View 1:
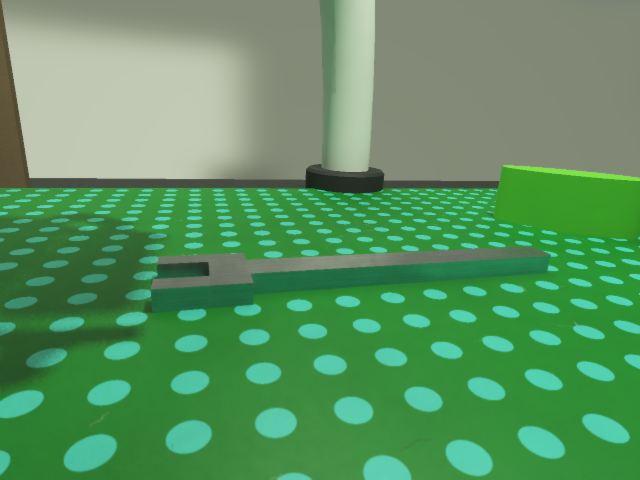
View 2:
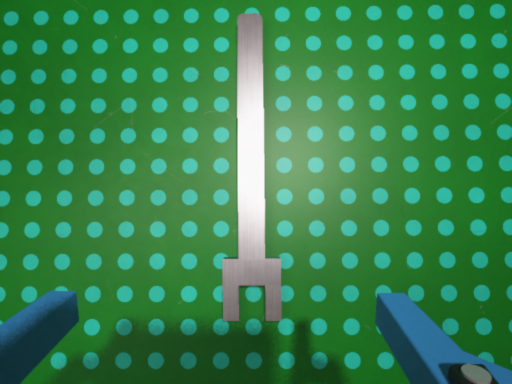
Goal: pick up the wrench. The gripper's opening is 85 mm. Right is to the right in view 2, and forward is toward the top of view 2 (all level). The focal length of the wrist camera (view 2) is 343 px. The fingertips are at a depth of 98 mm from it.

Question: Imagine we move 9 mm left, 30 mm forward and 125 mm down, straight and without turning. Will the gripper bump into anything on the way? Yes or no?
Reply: No
